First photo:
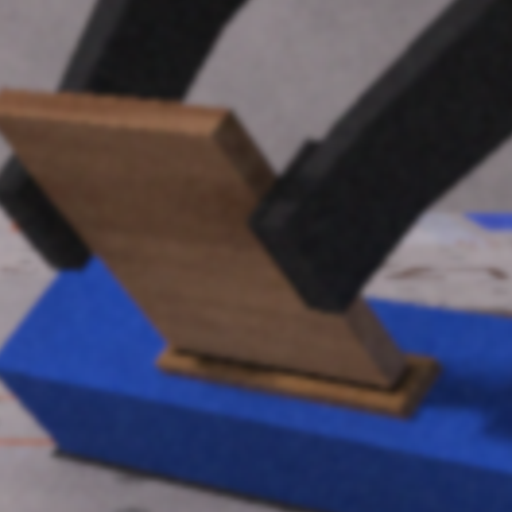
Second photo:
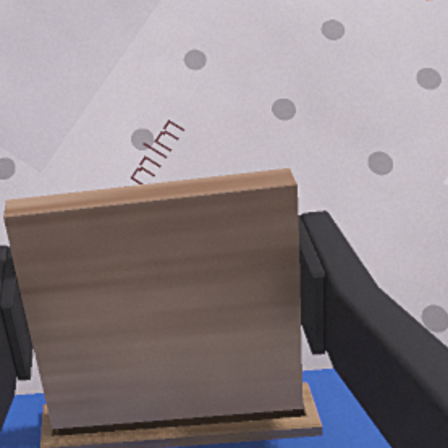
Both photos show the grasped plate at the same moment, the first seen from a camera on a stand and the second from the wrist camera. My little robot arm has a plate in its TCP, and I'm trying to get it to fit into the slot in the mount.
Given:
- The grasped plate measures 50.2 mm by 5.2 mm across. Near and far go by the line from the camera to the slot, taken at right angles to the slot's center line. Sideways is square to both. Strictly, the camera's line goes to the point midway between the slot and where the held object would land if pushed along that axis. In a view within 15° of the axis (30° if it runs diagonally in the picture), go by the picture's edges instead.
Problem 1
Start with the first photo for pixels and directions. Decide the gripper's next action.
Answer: It's lined up and straight, so slide it straight in.
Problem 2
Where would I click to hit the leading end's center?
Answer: (285, 354)
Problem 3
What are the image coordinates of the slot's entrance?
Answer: (288, 359)
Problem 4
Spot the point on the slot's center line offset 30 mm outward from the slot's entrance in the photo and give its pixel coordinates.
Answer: (189, 228)
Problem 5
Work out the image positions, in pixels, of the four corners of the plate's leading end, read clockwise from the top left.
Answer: (187, 323), (409, 361), (391, 387), (169, 347)
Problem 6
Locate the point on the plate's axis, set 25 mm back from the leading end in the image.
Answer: (203, 245)
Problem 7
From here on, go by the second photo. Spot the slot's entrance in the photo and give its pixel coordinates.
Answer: (175, 413)
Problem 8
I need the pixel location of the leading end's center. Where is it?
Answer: (174, 408)
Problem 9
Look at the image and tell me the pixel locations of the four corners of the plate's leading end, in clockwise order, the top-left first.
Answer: (53, 408), (296, 388), (303, 409), (52, 429)
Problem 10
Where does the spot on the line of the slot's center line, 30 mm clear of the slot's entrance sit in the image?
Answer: (161, 300)
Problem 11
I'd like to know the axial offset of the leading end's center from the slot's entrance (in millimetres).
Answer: 1 mm
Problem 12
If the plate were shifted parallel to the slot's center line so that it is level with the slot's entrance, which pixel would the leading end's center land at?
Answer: (174, 413)
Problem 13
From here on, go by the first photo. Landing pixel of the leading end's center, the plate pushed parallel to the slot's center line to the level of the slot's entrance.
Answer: (289, 359)
